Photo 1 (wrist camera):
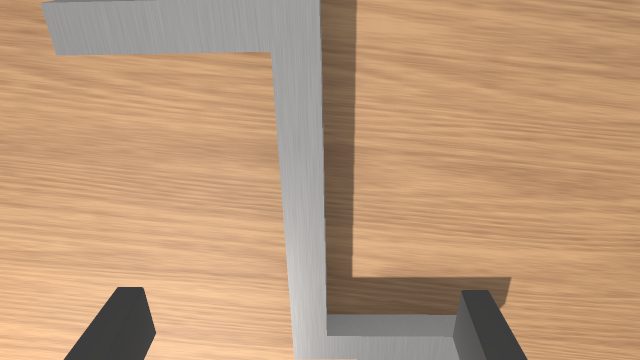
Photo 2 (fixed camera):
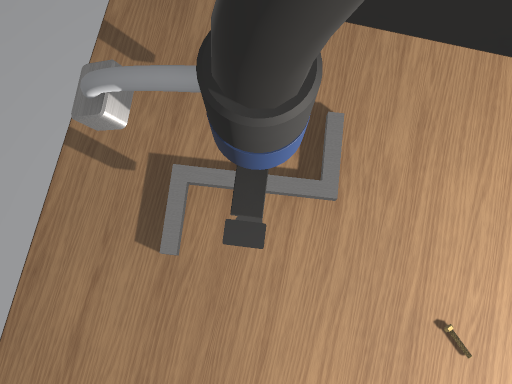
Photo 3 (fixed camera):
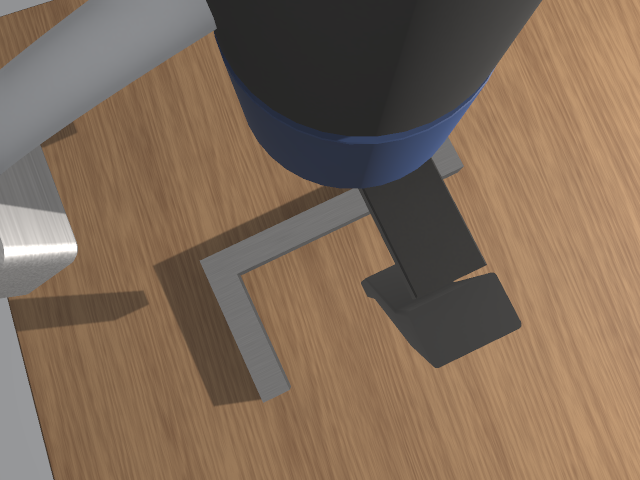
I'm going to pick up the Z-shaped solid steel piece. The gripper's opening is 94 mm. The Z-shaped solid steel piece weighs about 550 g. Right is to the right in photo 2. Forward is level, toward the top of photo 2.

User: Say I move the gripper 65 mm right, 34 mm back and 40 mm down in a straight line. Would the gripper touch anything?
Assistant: No.
